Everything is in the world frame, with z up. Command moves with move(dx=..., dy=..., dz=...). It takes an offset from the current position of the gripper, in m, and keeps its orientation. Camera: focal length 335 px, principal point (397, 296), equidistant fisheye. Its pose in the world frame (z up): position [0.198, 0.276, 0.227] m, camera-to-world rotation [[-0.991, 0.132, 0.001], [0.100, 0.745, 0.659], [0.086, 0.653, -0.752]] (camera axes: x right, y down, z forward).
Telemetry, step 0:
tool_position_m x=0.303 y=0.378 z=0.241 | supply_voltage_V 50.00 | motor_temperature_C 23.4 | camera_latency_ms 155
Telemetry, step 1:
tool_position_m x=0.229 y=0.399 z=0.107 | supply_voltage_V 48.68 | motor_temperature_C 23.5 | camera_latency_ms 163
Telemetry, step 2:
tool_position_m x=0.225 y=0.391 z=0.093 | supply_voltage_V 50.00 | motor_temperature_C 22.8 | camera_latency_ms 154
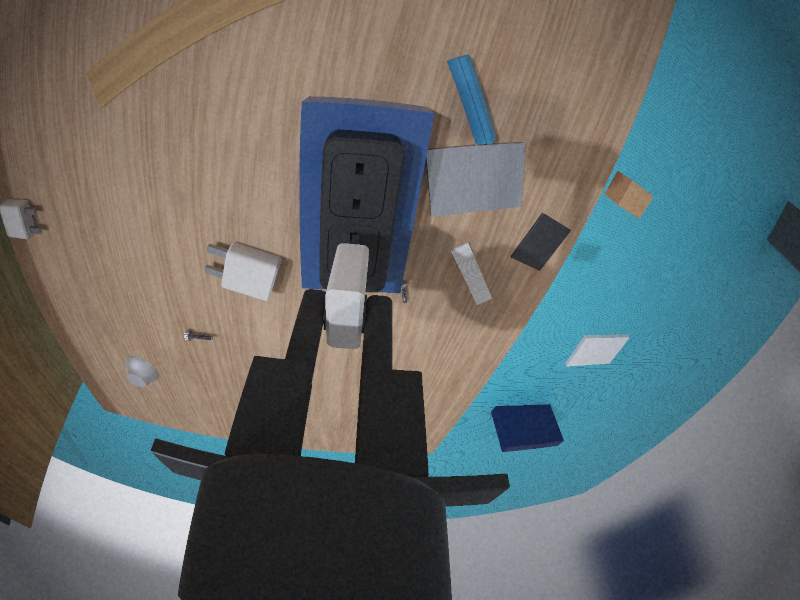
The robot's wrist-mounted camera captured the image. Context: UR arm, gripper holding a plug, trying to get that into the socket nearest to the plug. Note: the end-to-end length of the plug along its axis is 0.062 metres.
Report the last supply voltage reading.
50.00 V
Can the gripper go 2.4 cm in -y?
move(dx=0.000, dy=-0.024, dz=0.000)
